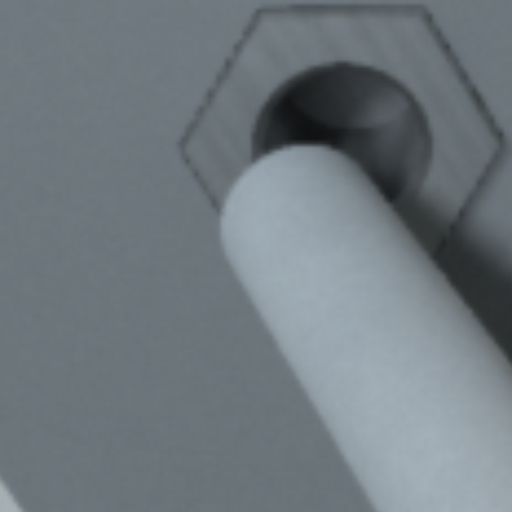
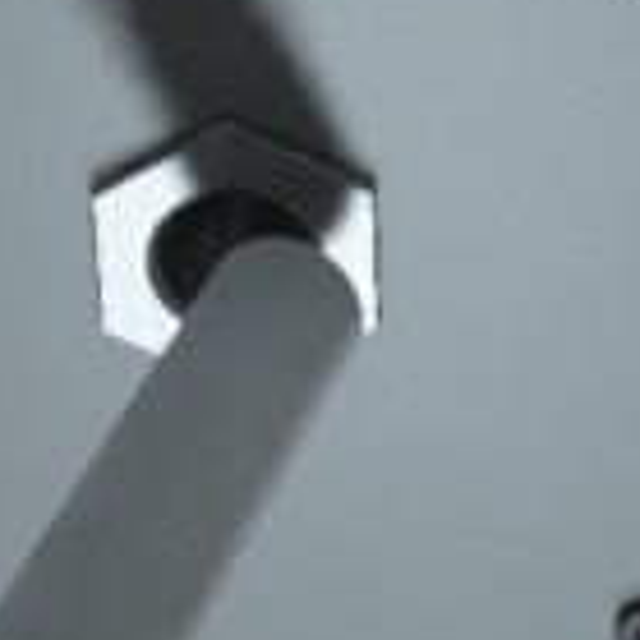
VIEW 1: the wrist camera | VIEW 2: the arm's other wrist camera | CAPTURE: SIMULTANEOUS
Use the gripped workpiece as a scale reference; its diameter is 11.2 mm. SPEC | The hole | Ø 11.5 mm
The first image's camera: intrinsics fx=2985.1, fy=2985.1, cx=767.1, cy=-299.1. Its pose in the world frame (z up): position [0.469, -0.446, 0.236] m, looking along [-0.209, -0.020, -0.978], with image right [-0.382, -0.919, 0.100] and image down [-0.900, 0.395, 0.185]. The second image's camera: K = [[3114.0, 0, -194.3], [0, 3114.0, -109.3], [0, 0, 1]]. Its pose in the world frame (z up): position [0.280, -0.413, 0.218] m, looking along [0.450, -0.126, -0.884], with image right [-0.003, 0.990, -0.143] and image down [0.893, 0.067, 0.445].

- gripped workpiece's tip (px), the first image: (299, 221)
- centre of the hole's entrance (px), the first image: (341, 148)
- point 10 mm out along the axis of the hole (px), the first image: (336, 196)
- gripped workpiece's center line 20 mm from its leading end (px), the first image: (370, 325)
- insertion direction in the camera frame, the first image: [-0.10, -0.18, 0.98]
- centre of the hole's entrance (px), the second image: (235, 264)
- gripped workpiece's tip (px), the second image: (285, 310)
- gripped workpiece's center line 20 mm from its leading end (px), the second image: (206, 443)
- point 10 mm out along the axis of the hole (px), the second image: (232, 343)
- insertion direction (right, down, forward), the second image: [0.14, -0.45, 0.88]
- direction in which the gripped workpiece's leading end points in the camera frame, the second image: [0.39, -0.31, 0.87]
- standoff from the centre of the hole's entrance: 7.5 mm
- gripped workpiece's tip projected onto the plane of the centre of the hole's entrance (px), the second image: (286, 252)
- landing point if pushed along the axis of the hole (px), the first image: (305, 184)
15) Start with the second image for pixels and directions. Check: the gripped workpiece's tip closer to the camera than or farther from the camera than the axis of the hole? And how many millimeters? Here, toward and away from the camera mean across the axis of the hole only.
1.2 mm closer
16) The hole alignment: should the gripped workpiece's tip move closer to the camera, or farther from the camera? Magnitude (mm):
1.2 mm farther
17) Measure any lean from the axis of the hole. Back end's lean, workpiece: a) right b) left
b
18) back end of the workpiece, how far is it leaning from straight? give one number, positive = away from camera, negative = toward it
-7°
